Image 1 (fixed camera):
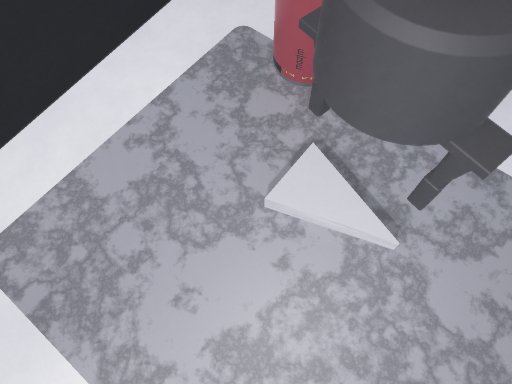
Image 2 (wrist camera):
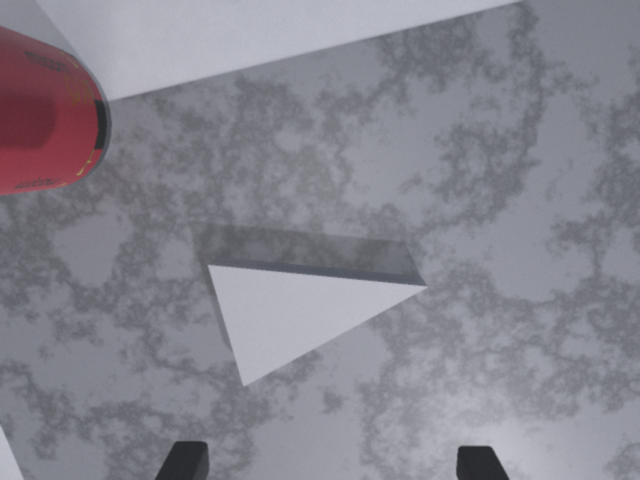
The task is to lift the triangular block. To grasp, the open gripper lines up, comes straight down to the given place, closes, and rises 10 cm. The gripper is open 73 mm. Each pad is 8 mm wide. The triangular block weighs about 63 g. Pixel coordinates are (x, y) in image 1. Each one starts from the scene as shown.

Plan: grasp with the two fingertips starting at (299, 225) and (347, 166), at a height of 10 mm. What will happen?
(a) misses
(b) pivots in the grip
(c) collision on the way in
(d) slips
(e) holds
e

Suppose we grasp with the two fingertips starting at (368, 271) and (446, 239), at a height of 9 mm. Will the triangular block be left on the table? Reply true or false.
true

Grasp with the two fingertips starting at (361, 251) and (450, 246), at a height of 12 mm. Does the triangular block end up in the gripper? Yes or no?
No
